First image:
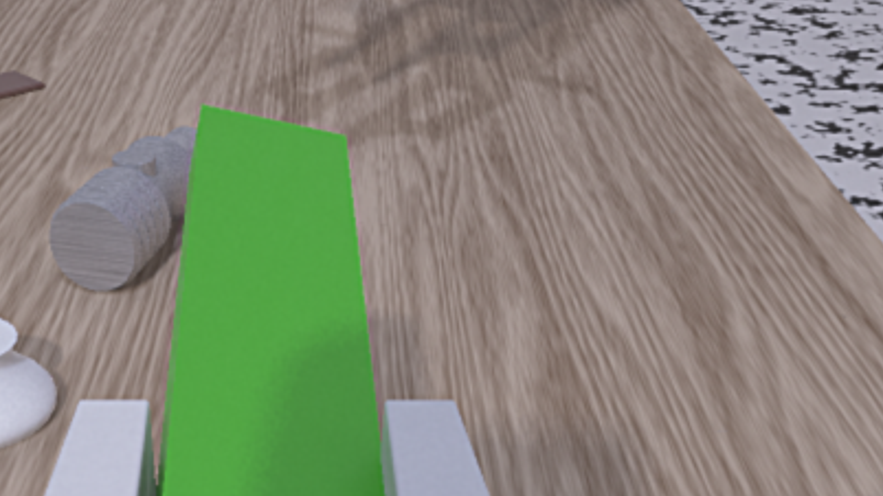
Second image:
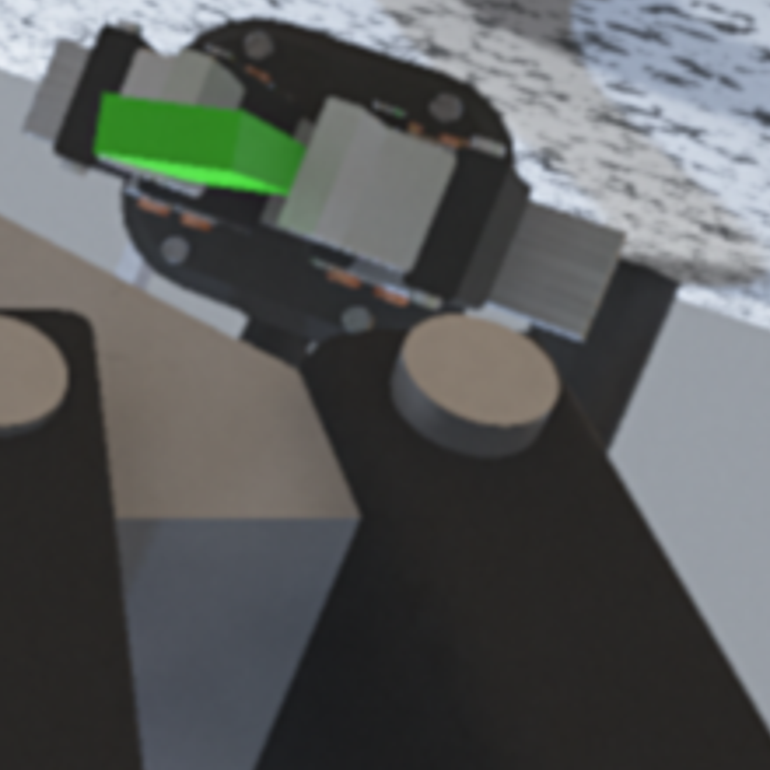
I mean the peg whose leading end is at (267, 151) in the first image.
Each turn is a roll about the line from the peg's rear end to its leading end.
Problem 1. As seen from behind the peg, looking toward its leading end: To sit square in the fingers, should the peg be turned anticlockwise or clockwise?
Anticlockwise

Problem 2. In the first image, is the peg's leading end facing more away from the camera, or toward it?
Away

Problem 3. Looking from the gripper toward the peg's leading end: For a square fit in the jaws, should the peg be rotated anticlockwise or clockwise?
Anticlockwise

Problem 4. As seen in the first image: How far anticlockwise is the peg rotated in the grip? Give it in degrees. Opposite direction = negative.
-12
